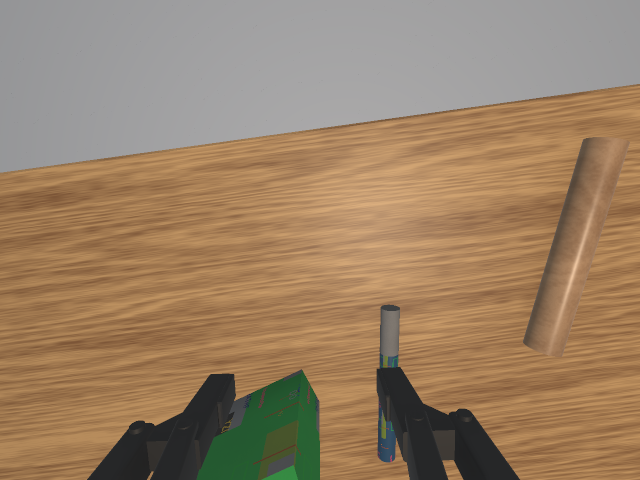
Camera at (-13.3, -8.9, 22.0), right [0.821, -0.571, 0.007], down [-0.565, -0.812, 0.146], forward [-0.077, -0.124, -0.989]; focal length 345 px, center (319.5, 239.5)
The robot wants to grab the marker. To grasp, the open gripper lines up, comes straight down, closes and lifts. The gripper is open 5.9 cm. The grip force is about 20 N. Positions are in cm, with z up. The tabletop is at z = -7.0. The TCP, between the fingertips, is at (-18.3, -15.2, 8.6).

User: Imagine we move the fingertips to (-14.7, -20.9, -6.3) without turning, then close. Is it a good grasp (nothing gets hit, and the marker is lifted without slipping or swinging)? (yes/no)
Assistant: yes
